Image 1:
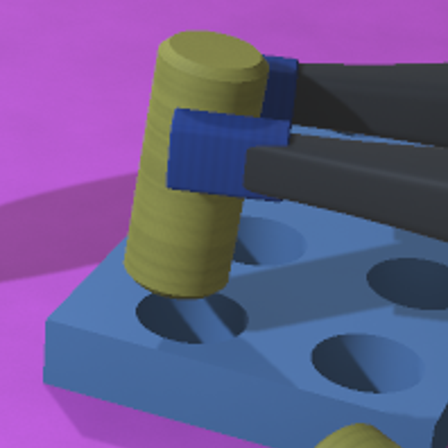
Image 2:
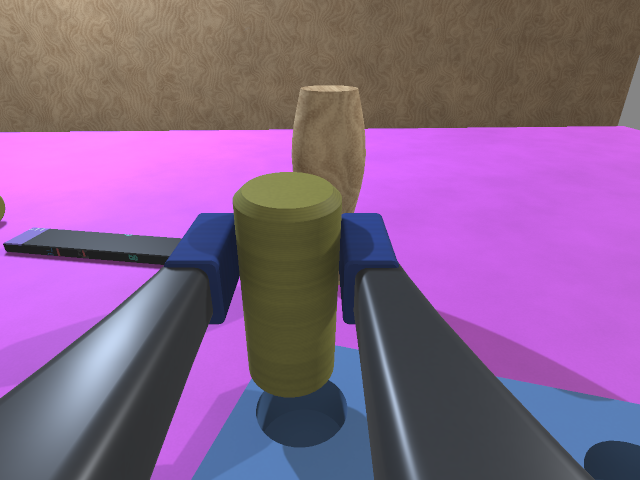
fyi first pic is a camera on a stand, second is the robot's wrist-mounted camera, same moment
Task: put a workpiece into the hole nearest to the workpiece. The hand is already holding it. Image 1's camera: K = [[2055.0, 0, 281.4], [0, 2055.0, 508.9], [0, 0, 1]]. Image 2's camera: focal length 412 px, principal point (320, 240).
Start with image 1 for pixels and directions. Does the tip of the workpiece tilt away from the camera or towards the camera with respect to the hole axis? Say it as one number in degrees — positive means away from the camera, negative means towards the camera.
-1
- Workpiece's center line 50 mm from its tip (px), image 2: (288, 206)
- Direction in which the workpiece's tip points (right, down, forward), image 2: [-0.02, 0.86, 0.51]
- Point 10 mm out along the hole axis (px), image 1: (196, 276)
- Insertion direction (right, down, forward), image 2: [0.00, 0.90, 0.44]
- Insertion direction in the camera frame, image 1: [-0.11, 0.82, 0.56]
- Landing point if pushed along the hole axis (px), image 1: (171, 318)
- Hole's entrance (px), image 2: (301, 407)

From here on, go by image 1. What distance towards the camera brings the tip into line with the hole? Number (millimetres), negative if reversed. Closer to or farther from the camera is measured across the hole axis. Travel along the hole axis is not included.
-3

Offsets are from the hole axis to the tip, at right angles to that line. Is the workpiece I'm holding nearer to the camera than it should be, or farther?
It's nearer than it should be.
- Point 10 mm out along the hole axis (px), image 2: (301, 380)
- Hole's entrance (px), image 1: (192, 315)
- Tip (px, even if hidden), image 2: (291, 367)
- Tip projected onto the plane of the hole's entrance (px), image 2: (292, 394)
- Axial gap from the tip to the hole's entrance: 10 mm

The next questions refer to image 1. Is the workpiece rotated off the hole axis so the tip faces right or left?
Left

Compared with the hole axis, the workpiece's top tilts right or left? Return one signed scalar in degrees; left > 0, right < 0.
-4
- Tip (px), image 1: (174, 278)
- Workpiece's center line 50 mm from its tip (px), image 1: (212, 68)
